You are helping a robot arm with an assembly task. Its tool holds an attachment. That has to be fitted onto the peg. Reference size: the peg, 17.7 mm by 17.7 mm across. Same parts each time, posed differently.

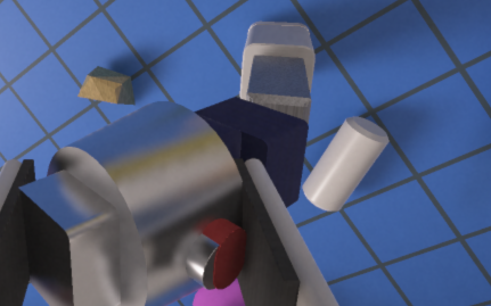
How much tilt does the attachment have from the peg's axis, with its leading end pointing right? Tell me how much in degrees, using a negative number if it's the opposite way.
33
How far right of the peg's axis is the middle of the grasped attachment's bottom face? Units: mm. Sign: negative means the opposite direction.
-3
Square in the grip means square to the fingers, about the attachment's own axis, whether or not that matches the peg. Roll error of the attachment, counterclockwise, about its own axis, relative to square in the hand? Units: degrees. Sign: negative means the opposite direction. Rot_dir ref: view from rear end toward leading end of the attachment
0
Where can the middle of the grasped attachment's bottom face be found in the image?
(264,147)

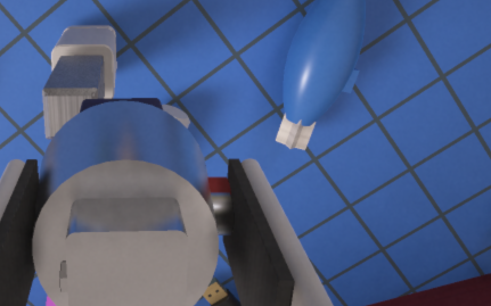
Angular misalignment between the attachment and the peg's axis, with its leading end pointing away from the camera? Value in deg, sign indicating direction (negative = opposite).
3
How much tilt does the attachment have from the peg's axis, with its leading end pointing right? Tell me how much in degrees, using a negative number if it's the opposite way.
-1
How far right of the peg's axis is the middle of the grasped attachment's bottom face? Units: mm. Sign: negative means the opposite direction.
16
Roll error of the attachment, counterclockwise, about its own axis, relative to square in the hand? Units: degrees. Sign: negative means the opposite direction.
0
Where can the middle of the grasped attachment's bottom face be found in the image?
(121,135)

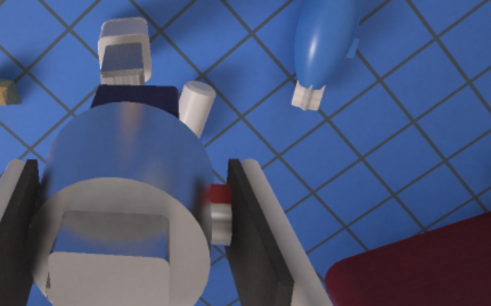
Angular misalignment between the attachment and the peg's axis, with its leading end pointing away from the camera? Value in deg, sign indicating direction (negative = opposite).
-2
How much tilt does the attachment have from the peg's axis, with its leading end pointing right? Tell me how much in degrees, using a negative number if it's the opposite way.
5
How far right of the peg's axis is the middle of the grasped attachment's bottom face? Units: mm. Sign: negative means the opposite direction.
5
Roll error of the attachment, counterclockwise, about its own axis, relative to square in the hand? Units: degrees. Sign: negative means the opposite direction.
0
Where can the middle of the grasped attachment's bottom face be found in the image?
(137,121)

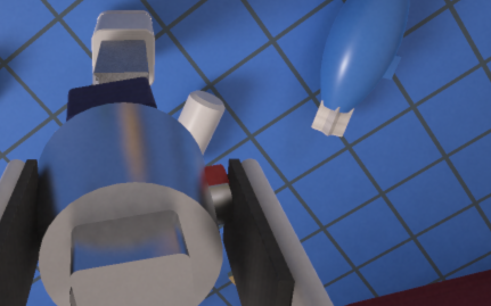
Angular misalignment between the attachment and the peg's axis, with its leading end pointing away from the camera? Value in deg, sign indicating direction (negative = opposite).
-4
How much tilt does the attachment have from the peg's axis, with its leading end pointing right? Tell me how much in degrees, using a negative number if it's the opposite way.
-6
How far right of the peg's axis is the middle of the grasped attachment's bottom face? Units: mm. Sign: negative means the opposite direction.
-2
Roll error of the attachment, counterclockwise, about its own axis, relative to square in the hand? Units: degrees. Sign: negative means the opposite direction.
8
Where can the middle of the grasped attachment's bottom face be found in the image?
(113,117)

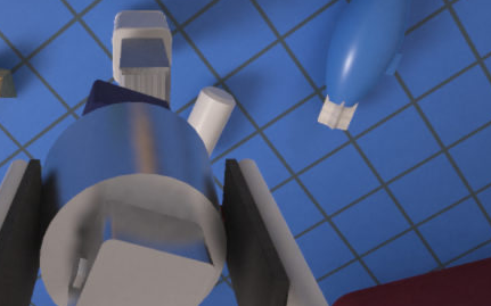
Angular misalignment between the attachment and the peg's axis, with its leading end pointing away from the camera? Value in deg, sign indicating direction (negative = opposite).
-1
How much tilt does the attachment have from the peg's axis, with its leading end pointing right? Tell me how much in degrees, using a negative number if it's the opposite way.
-4
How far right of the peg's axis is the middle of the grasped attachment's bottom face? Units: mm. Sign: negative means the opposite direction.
-8
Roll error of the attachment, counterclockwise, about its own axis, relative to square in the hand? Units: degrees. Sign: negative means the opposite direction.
-21
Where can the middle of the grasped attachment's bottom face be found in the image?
(119,124)

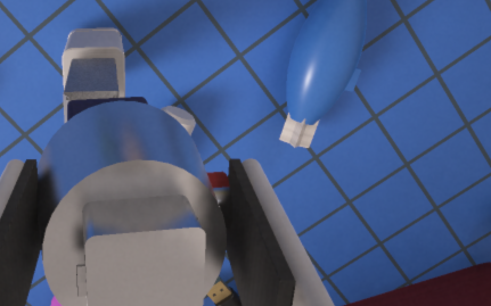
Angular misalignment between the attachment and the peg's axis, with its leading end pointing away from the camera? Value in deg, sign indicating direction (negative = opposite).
2
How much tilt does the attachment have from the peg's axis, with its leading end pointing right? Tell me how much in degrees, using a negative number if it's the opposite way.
-4
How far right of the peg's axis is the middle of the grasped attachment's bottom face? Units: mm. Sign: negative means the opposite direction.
5
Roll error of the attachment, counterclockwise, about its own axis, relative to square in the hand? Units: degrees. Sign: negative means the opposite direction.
0
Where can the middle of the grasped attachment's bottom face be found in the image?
(107,134)
